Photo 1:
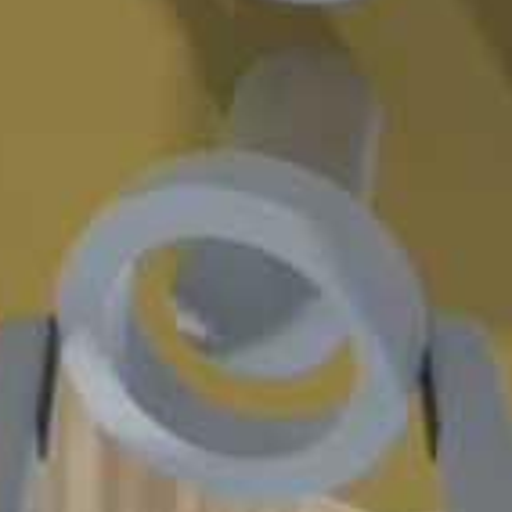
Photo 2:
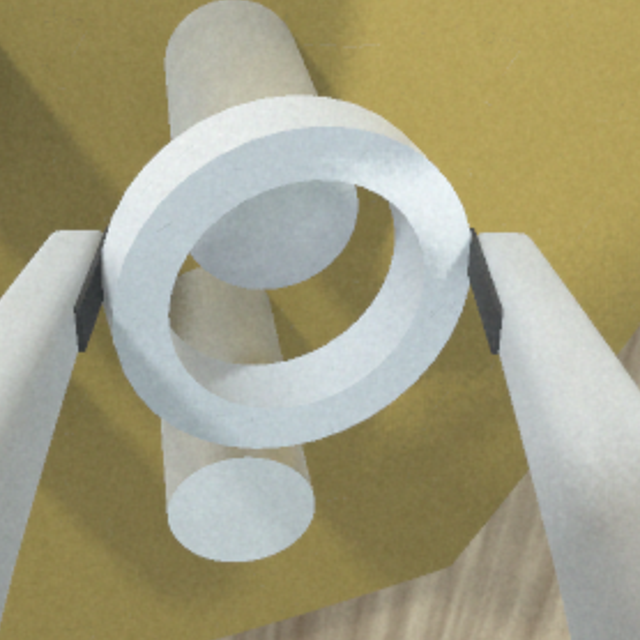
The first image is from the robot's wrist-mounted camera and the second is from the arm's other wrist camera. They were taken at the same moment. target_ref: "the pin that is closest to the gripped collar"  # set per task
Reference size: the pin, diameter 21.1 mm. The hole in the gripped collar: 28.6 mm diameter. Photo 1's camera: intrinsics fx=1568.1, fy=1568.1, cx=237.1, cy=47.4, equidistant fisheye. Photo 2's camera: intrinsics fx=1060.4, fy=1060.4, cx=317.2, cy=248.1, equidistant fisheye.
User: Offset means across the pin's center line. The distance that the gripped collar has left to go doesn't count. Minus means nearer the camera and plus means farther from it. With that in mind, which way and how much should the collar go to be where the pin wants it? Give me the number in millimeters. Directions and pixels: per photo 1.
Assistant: +2.7 mm
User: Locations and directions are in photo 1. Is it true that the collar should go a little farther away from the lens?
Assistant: Yes
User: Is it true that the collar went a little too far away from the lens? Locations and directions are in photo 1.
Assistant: No
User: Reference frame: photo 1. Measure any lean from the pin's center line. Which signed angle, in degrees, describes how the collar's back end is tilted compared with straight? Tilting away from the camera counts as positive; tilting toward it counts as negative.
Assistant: +2°
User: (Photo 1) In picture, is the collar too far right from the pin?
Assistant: No
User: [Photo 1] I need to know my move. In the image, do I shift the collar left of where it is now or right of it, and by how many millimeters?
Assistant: Right of it, 0.7 mm
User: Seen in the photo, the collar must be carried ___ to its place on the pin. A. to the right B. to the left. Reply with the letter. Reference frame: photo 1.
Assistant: A
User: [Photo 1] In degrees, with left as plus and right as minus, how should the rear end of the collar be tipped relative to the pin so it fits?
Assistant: -9°
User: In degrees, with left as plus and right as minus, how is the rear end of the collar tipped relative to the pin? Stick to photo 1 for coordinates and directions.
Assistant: +9°
